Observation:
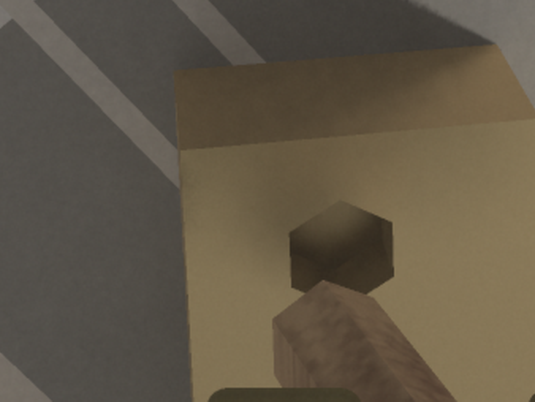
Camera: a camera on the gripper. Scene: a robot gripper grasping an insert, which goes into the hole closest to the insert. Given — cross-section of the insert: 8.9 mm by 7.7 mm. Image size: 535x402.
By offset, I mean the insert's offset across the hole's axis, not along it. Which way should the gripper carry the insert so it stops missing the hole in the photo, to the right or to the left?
It should carry it to the right.
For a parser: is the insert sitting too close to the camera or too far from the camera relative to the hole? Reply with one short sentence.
It is too far from the camera.
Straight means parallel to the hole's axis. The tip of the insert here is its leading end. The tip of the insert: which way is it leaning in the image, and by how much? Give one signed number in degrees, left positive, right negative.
12.4°
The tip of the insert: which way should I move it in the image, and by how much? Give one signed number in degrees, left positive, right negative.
-12.4°
